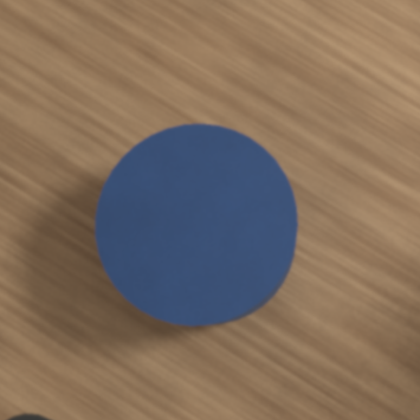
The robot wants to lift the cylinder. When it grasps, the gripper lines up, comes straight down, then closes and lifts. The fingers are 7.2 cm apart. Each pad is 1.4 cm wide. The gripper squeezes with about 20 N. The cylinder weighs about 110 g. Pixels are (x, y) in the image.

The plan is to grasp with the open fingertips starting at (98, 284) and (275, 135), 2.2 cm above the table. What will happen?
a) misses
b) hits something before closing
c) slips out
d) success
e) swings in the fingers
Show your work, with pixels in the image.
Way in: clear.
The fingers overlap it by 2.8 cm from their tips.
Width at the pads: 5.5 cm
Once gripped, the pads press on it about 10° from head-on.
Weight: about 110 g
Center of mass: (204, 231), 0.9 cm horizontally from the middle of where it's gripped
The pads can hold that.
Answer: d
